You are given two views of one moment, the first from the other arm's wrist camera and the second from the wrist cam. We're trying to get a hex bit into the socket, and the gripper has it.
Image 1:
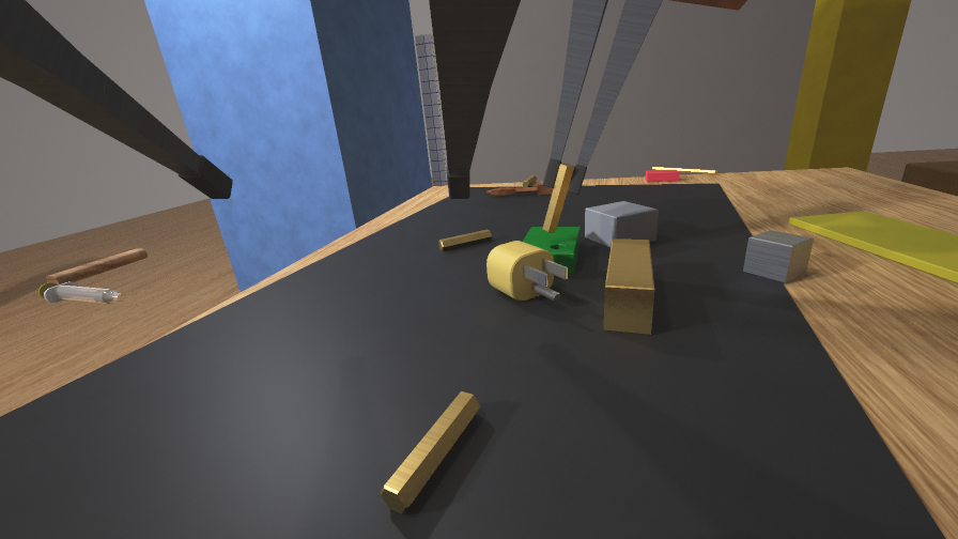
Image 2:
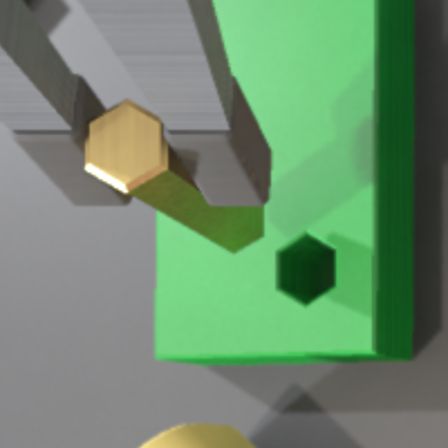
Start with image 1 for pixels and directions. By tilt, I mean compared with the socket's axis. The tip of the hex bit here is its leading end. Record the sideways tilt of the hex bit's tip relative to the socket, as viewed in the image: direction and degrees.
Left, 15.9°
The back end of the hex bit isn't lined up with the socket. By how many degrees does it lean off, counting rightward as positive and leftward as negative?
+15.9°
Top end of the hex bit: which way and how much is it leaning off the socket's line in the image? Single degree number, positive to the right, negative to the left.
15.9°
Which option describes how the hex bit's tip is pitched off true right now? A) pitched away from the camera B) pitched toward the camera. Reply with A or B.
A
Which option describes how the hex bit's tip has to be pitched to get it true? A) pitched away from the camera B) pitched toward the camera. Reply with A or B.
B
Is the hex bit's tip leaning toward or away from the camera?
It's leaning away from the camera.
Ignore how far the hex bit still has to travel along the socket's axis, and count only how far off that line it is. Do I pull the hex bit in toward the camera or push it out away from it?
Pull it in toward the camera, 6.4 mm.
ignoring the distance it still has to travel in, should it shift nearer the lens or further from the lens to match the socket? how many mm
nearer the lens, 6.4 mm
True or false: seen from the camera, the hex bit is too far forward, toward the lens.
False
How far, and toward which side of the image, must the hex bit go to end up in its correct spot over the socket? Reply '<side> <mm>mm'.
right 5.3mm
